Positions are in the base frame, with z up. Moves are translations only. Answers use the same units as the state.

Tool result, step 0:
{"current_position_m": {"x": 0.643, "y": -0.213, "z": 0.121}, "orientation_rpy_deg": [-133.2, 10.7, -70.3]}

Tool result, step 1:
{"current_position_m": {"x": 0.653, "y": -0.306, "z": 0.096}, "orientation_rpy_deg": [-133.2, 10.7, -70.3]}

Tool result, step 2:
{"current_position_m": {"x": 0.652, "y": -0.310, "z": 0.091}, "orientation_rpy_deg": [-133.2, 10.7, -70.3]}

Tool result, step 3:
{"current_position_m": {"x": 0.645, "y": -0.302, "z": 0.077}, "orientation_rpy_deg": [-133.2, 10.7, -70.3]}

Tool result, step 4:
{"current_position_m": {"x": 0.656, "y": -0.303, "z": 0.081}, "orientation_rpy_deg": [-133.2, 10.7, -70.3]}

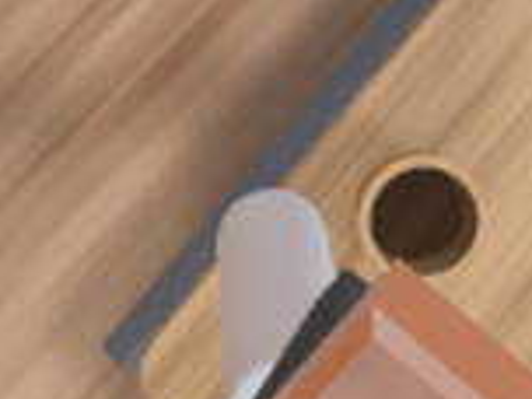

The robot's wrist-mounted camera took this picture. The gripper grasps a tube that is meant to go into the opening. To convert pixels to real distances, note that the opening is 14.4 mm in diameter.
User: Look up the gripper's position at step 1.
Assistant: {"x": 0.653, "y": -0.306, "z": 0.096}
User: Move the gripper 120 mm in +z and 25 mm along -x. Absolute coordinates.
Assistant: {"x": 0.631, "y": -0.303, "z": 0.201}
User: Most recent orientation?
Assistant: [-133.2, 10.7, -70.3]
